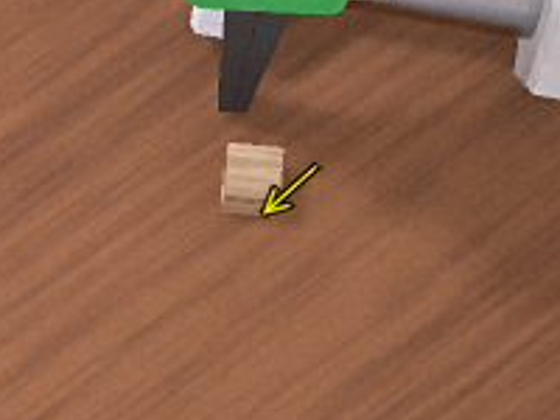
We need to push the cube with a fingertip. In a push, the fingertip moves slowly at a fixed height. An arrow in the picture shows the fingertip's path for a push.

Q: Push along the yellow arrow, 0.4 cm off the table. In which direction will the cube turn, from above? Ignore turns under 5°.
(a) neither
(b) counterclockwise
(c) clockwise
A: c
